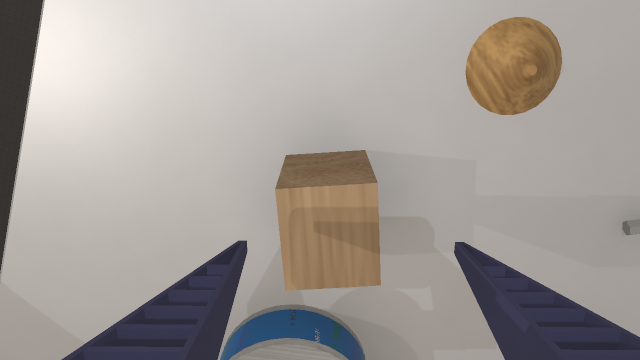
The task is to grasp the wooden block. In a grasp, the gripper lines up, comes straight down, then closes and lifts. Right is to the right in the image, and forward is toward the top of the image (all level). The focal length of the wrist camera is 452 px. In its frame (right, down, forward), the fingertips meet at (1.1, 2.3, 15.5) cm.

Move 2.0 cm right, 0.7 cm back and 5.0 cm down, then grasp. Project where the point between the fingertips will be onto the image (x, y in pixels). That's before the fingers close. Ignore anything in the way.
(387, 213)

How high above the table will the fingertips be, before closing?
3.0 cm

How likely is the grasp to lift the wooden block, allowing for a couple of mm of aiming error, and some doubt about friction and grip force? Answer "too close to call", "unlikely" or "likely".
unlikely
